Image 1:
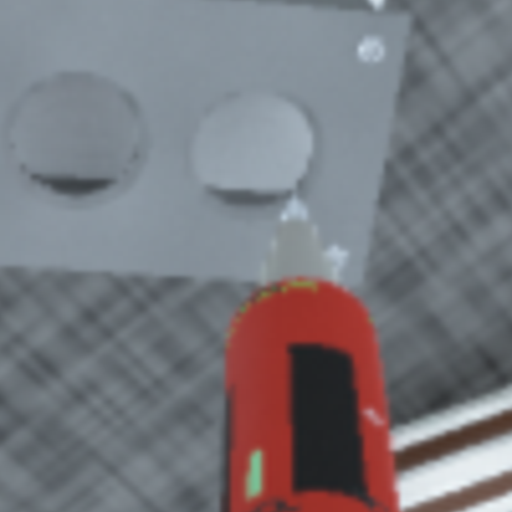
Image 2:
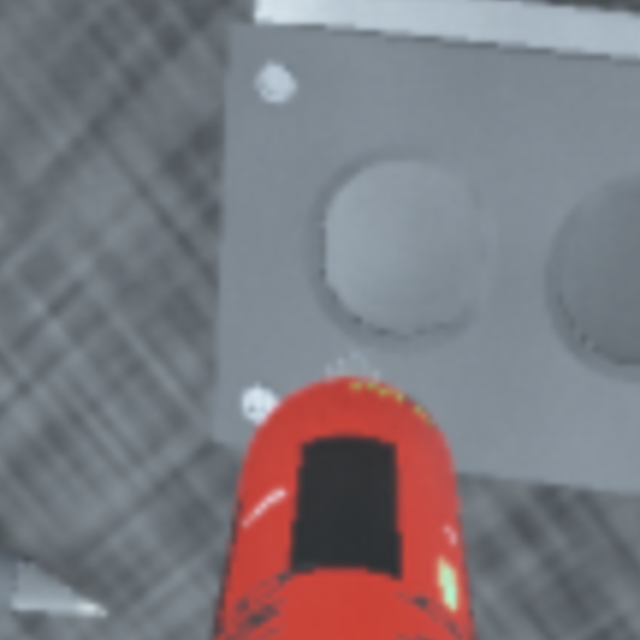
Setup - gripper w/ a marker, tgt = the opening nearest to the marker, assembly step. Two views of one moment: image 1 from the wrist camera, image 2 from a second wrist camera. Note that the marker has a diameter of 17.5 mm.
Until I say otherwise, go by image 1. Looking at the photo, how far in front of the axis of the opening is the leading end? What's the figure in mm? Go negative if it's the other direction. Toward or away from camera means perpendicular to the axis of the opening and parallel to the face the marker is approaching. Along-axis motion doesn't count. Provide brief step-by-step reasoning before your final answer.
Image 1: leading end at [294, 203], opening at [254, 155]
Image 2: leading end at [352, 360], opening at [400, 253]
Let g be the gap along the axis, d the offset away from image 1's camera, and s the offset to the right in image 1
s ≈ 3.2 mm
In image 1 it looks 7.9 mm out along the axis: 0.4 g + 0.91 d - 0.01 s = 7.9
In image 2 it looks 11.1 mm out along the axis: 0.22 g - 0.61 d + 0.76 s = 11.1
Solving: g = 28.7 mm, d = -3.9 mm
Answer: 3.9
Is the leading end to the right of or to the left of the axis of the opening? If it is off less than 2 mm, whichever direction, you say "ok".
Right
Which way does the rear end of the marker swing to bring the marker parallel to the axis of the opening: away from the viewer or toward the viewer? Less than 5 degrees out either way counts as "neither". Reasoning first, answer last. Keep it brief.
Leading end at [294, 203]
50 mm back along its center line: [303, 389]
If it were straight, that would be at [362, 390]
The difference has a component of 18.1 px toward the viewer
At about 7.59 px/mm, that's 18.1 / 7.59 = 2.4 mm
Its rear end leans asin(2.4 / 50) = 3° that way, so its leading end points away from the viewer
Answer: neither
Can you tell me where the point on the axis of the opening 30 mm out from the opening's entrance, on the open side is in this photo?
[282, 239]
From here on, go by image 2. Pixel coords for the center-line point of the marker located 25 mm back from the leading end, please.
[350, 432]
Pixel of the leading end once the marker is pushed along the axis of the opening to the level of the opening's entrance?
[386, 296]
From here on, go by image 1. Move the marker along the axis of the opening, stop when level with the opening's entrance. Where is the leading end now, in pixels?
[266, 126]
